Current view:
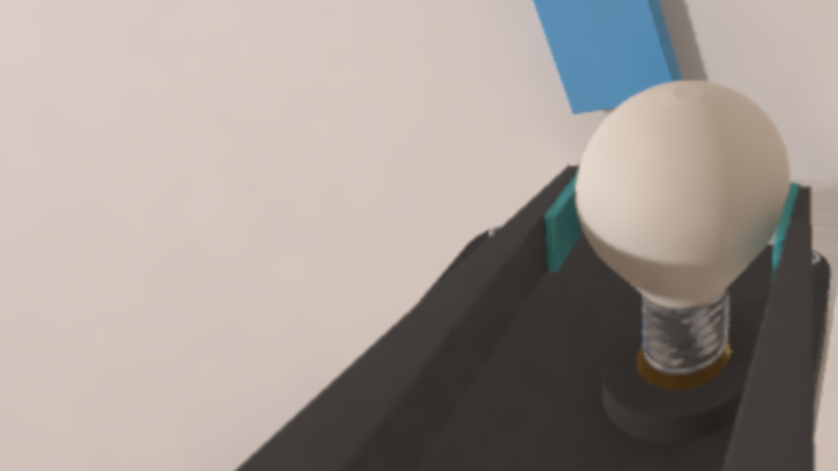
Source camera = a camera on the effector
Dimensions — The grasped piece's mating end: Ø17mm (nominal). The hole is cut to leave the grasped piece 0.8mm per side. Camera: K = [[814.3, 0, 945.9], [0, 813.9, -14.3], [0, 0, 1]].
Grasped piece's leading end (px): (685,345)
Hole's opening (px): (684,354)
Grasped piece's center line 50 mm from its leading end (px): (687,133)
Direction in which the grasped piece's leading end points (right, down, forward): [-0.11, 0.94, 0.33]
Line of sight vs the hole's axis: 46 degrees
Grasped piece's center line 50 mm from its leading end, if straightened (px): (689,134)
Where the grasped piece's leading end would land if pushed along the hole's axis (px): (685,352)
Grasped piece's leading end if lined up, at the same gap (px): (684,347)
